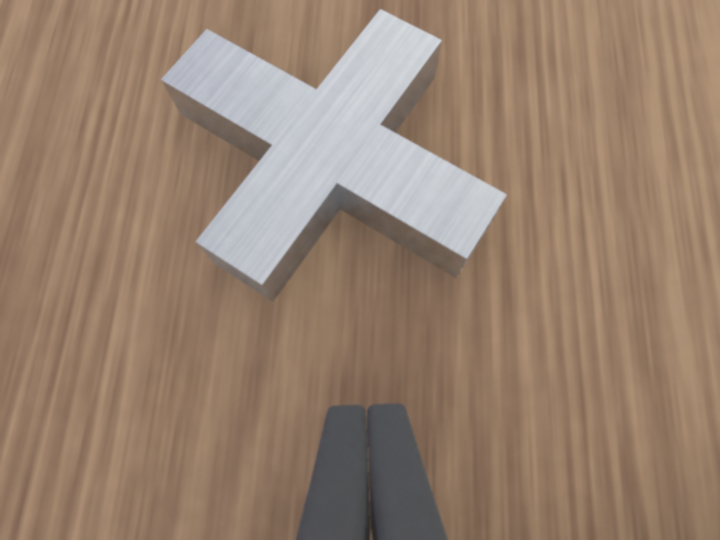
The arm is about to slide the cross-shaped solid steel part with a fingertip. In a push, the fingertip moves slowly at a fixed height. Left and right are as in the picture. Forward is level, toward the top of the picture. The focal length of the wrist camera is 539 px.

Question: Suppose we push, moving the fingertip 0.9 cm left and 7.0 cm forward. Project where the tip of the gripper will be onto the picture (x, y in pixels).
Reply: (333, 163)

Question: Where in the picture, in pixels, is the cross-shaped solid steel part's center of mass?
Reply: (328, 150)

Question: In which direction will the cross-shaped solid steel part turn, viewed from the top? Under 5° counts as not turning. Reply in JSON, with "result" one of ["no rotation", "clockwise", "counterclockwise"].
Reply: {"result": "no rotation"}
